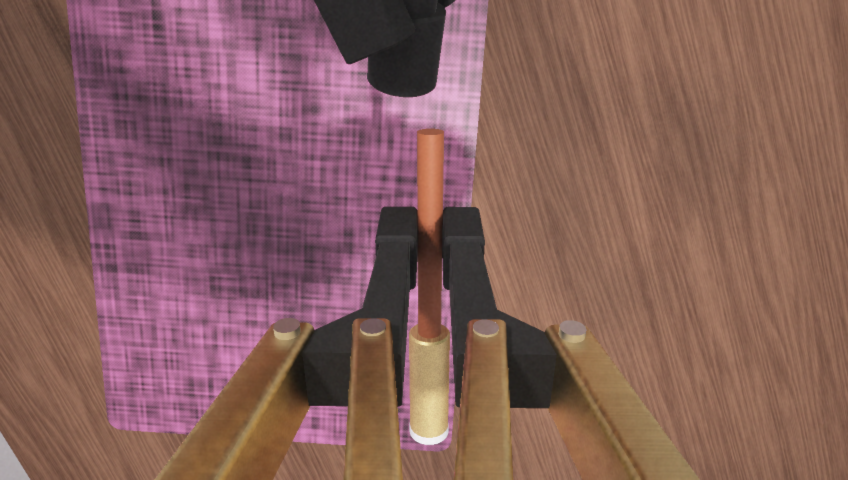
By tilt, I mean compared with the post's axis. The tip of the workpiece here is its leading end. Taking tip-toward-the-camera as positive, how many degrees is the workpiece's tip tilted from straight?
-18 degrees
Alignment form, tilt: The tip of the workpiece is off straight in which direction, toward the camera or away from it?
The tip is off straight by 18° away from the camera.
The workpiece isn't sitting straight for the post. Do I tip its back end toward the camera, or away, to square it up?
Away
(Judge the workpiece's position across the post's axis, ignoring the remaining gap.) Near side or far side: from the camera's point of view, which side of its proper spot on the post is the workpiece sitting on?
Far side
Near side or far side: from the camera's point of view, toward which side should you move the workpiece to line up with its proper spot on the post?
Near side
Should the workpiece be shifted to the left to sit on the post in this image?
No
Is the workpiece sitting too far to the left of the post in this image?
Yes
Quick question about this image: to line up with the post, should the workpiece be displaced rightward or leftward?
It should be displaced rightward.
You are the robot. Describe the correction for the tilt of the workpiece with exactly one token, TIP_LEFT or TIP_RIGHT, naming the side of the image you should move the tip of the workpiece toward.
TIP_RIGHT
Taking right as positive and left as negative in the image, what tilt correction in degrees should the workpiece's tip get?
6°
